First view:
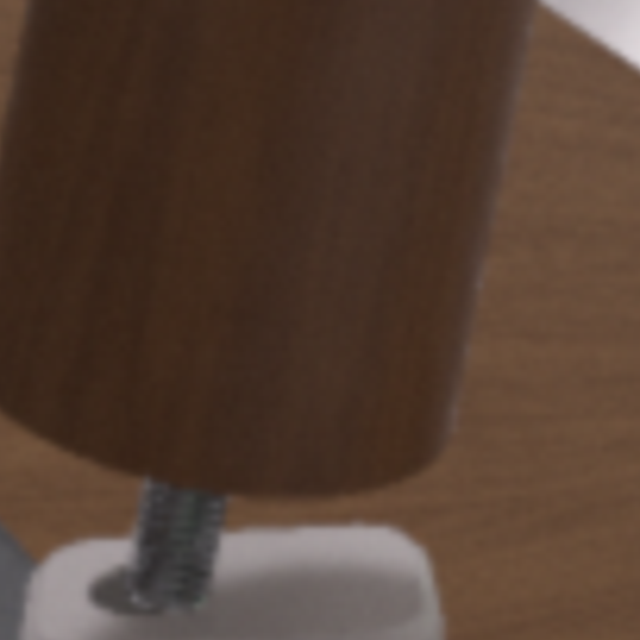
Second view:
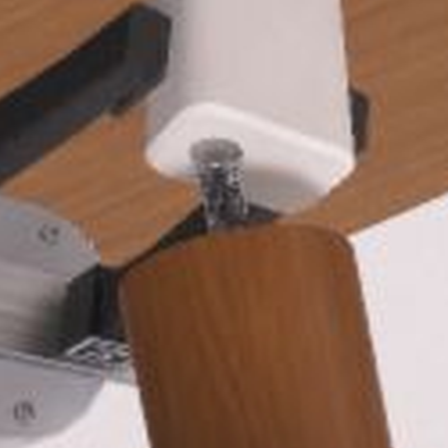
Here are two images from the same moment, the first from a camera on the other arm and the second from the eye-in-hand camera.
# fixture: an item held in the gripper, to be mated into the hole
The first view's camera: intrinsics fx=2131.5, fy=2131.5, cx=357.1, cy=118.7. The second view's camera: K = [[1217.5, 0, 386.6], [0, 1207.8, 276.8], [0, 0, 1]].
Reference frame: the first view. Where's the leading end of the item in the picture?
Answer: (166, 591)

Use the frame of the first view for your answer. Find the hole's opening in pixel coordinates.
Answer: (143, 587)

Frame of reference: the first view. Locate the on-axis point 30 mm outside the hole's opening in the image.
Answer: (121, 170)

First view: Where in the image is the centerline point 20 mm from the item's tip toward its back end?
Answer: (219, 324)

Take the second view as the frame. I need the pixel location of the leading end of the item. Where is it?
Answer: (217, 170)

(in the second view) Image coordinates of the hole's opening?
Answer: (215, 154)

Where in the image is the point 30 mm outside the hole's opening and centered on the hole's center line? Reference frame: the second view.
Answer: (218, 342)

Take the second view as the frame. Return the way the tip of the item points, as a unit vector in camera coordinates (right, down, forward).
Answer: [-0.22, -0.92, 0.33]

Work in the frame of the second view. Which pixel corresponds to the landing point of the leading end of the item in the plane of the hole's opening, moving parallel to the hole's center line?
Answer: (217, 165)

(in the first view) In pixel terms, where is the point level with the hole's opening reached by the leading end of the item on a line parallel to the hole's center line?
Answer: (166, 601)

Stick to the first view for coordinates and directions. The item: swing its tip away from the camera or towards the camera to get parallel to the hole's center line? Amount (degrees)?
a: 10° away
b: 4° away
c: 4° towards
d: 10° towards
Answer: c

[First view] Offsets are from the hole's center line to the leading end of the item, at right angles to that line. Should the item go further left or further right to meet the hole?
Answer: left

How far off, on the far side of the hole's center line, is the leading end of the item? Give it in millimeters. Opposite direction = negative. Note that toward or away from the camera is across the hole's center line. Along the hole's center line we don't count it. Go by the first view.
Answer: -2.2

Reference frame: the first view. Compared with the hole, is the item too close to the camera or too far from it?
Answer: Too close

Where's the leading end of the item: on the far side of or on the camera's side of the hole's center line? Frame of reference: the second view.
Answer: Far side

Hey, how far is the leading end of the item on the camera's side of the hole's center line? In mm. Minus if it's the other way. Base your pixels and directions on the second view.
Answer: -2.7
